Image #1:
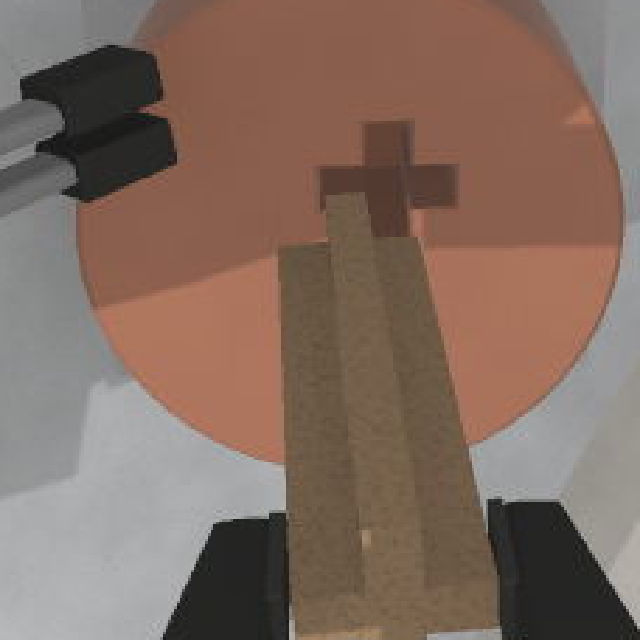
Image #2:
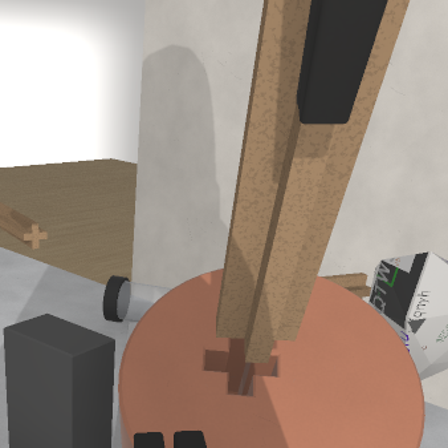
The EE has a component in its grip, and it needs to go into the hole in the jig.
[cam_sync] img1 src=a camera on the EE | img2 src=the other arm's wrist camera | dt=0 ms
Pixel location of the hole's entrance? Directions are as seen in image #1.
(388, 189)
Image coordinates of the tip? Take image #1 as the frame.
(349, 258)
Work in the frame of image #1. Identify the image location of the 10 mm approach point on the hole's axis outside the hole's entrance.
(390, 212)
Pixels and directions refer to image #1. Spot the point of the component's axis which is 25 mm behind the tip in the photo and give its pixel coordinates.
(359, 334)
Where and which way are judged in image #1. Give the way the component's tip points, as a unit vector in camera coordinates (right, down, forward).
[-0.08, -0.50, 0.86]
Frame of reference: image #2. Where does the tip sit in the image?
(255, 330)
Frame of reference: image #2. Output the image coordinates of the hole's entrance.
(241, 361)
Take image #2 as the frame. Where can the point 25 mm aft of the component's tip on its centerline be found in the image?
(270, 264)
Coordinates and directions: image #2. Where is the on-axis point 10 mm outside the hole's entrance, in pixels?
(246, 343)
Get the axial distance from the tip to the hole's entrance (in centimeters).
2.69
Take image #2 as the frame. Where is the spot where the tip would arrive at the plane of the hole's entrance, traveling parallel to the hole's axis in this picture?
(241, 380)
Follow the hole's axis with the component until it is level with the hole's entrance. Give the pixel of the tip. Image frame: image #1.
(347, 190)
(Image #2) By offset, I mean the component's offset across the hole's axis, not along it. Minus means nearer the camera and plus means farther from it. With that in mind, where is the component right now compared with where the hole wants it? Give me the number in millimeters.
-6.5 mm
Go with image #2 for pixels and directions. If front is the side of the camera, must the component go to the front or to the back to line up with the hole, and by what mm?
To the back, 6.5 mm.
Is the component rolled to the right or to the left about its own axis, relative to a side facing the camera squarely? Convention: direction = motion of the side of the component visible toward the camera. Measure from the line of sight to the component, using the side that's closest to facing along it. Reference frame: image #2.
right
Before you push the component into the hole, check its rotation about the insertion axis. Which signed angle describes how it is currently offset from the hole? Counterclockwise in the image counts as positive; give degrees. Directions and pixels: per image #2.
+2°
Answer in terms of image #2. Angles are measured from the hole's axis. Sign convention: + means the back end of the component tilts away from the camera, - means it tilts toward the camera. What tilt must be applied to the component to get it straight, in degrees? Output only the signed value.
-2
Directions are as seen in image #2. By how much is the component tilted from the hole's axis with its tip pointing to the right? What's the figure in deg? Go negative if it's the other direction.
1
